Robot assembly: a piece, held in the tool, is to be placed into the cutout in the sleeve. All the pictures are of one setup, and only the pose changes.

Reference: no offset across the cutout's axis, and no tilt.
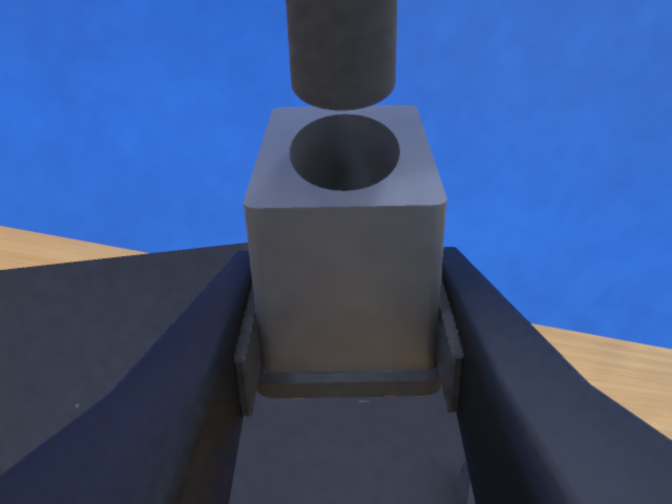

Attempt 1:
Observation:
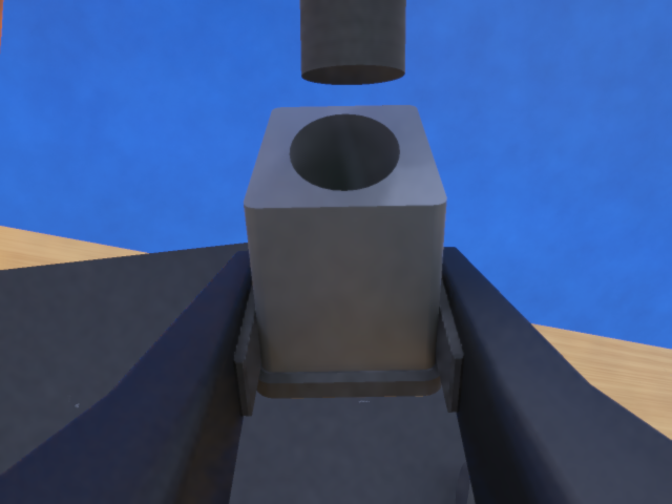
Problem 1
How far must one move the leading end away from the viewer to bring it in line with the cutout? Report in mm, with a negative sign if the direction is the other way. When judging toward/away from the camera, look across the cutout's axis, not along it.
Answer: -2.0
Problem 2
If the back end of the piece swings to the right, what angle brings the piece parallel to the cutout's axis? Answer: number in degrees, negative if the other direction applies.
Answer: -0.8
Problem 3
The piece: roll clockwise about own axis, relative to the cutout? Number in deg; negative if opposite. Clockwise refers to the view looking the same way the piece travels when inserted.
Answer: -3.3
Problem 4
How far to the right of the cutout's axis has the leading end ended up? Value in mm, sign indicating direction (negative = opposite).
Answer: 1.5

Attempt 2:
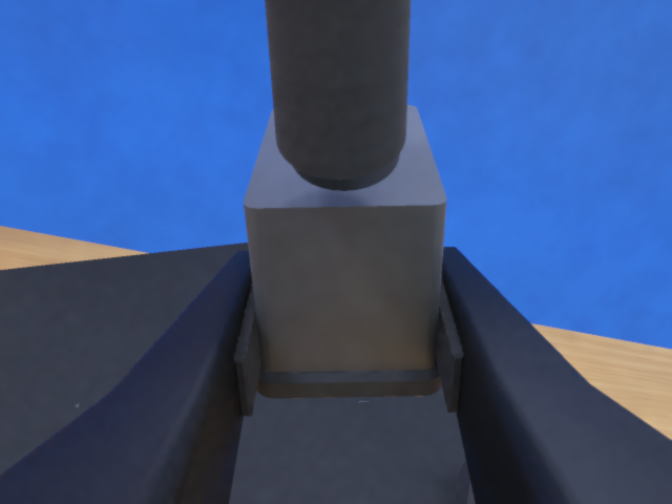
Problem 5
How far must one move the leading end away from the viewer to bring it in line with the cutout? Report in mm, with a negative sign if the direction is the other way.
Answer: 22.9
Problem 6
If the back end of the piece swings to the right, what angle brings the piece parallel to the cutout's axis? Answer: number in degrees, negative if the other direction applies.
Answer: 0.0
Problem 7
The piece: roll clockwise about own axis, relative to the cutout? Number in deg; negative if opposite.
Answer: 0.0
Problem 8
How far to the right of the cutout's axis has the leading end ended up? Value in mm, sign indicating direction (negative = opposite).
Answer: -0.5

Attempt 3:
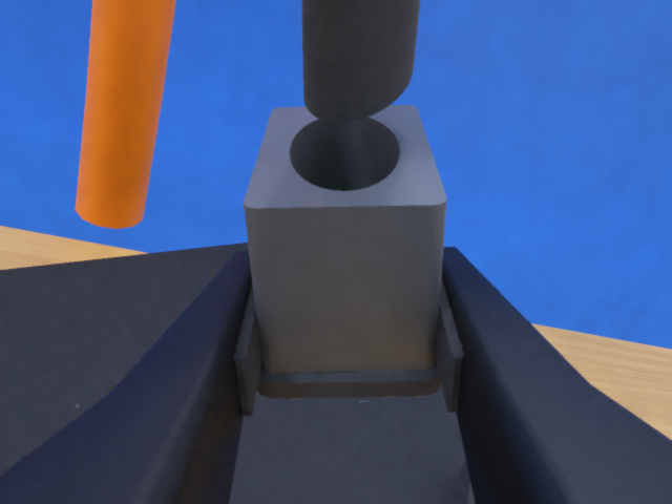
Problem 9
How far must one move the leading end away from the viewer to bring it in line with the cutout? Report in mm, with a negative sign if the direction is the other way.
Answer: -6.8
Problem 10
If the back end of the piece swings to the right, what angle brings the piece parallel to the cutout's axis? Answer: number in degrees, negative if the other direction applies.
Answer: -2.7
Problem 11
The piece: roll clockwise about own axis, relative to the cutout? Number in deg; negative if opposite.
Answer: 18.3
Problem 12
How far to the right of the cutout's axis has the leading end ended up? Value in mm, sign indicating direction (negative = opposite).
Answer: 3.0

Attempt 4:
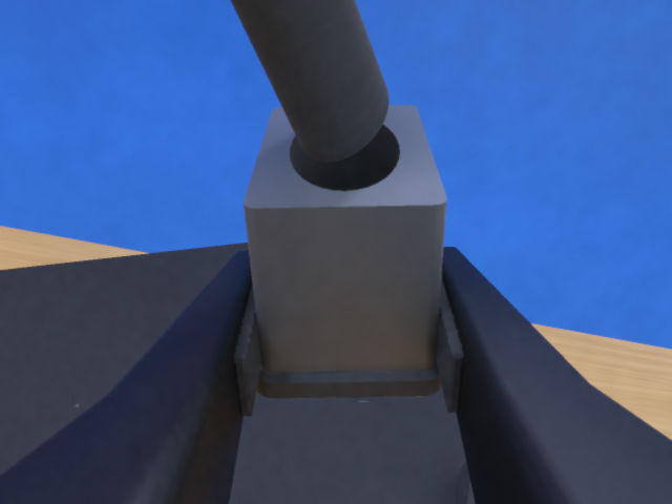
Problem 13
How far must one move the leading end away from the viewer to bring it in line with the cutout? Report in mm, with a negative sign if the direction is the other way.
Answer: -4.1
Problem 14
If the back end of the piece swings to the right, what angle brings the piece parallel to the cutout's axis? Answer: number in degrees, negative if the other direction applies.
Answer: 20.3
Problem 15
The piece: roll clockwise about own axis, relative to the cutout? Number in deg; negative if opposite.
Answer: 1.2
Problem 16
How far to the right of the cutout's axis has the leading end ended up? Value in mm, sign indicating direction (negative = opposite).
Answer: -0.2

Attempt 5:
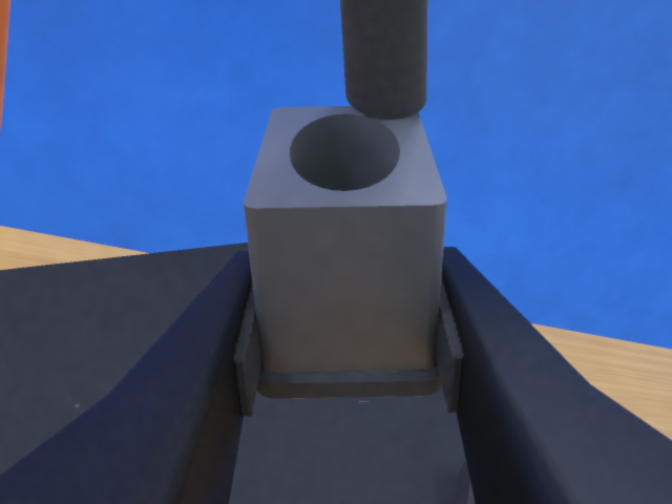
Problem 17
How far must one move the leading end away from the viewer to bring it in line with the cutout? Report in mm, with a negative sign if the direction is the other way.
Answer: -29.9
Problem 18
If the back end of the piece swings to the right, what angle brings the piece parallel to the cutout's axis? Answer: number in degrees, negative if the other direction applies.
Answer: 2.4
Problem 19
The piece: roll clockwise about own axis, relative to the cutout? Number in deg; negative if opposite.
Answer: -2.7
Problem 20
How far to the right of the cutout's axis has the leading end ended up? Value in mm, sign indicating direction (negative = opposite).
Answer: 7.7

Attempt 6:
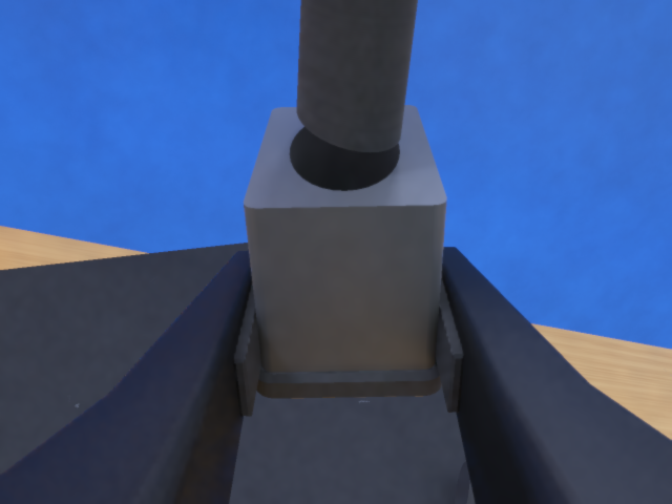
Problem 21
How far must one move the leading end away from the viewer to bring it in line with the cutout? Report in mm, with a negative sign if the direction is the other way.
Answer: -2.5
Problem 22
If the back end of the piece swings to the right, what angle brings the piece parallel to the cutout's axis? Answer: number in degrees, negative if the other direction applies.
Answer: -5.5
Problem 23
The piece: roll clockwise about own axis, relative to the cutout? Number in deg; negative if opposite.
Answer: -11.5
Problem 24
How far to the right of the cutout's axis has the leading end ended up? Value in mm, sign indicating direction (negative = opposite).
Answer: 0.5

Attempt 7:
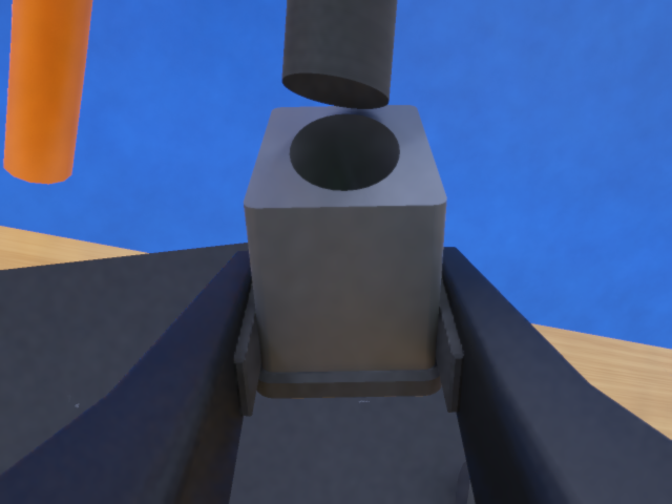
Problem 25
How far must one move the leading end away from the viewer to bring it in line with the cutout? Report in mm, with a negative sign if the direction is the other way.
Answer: -5.7
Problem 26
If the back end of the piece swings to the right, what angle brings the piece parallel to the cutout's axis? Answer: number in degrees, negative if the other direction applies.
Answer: -5.7
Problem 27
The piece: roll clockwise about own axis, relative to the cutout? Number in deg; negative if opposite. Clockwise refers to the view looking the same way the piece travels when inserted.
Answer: 15.4
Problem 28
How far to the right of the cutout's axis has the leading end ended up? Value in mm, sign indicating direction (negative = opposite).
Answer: -0.9
